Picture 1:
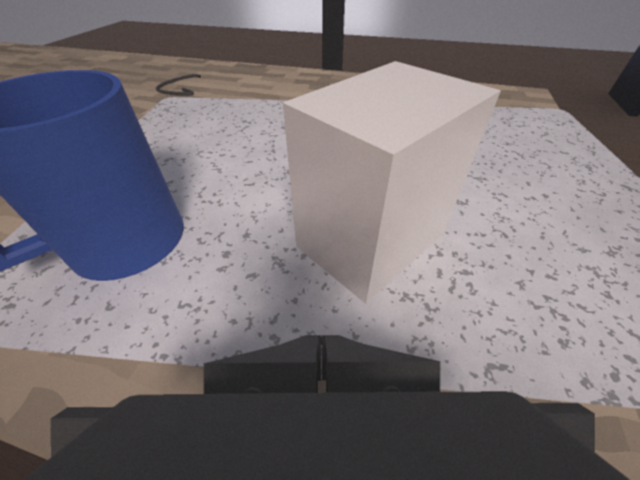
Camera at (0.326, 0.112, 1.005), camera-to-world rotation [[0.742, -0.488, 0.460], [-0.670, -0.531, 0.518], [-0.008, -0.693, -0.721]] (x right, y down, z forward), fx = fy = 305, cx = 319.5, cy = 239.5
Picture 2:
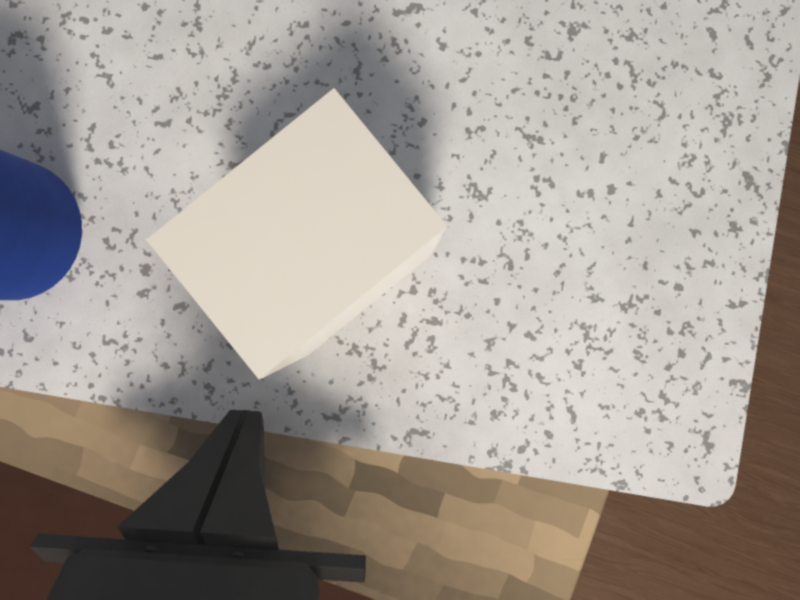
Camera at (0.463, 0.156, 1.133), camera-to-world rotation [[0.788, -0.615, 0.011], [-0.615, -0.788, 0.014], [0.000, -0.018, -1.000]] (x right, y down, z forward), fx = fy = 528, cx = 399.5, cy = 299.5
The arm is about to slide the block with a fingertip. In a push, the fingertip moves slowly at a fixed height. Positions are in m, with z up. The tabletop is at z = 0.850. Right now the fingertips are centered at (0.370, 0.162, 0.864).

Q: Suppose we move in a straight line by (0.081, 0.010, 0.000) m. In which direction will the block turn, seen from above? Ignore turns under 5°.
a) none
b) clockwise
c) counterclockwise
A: c

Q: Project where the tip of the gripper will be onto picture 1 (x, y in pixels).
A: (407, 248)

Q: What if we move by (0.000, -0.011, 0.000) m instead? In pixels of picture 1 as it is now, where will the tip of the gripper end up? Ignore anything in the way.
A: (338, 360)

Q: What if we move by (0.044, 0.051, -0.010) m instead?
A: (318, 251)

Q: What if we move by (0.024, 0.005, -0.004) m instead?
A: (347, 311)

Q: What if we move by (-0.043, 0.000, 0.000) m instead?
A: (245, 409)
